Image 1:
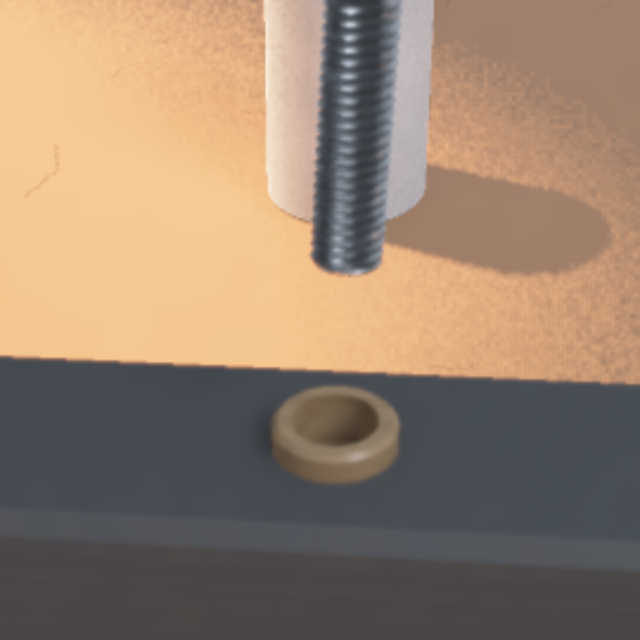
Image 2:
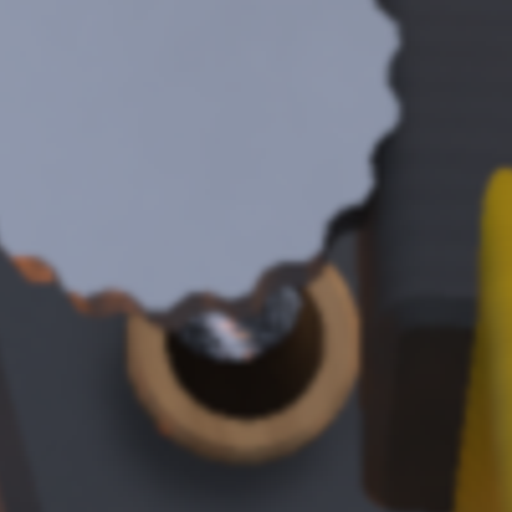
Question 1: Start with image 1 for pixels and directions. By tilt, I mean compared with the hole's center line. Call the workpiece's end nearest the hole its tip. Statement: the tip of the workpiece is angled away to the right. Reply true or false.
false
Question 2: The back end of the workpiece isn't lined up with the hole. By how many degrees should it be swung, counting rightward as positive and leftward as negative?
-3°
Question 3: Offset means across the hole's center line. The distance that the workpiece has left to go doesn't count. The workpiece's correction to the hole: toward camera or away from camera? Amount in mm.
Toward camera, 1.1 mm.
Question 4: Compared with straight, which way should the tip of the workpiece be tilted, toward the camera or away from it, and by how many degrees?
Away from the camera, 6°
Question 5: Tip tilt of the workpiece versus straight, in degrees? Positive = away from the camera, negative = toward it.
-6°
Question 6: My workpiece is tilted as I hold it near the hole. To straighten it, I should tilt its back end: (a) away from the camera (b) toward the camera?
b
